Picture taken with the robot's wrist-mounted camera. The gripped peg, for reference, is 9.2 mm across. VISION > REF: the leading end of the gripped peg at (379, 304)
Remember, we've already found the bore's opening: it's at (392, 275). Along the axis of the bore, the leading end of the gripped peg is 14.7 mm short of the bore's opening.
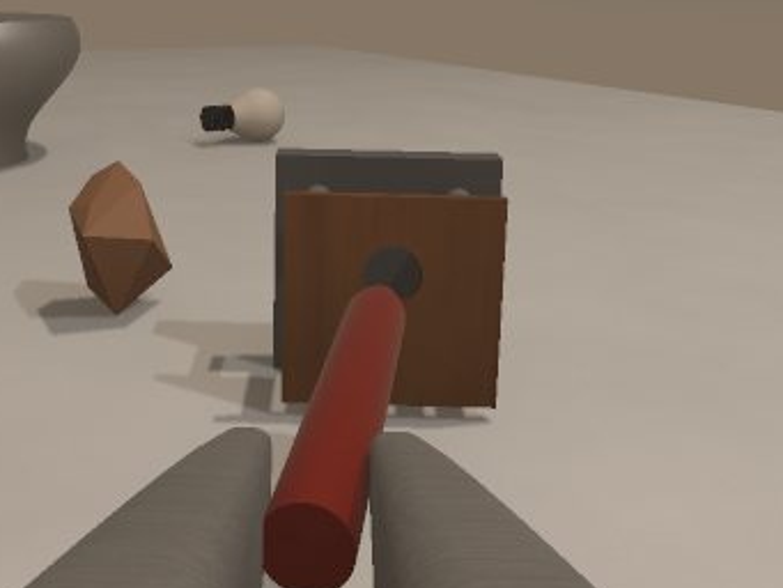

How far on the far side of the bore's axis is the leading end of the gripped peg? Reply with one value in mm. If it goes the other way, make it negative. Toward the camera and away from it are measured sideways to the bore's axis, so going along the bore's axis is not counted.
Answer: -0.6
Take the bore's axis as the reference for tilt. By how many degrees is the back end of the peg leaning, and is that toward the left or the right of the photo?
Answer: 8°, toward the left.
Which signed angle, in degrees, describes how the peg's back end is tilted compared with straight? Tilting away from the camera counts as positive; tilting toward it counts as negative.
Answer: -2°
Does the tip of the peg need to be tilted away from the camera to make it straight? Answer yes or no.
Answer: no
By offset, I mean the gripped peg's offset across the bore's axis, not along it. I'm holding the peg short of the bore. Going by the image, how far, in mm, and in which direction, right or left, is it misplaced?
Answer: 3.0 mm, left
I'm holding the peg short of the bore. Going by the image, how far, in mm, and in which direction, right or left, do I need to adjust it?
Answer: 3.0 mm, right
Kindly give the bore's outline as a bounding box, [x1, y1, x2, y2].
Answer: [362, 246, 422, 304]
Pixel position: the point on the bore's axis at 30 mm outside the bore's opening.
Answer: (406, 343)
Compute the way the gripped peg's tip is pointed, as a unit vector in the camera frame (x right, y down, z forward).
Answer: [0.17, -0.17, 0.97]
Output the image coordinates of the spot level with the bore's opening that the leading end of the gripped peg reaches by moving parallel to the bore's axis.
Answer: (374, 275)
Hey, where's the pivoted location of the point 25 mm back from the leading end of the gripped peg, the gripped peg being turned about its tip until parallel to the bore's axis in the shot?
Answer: (388, 371)
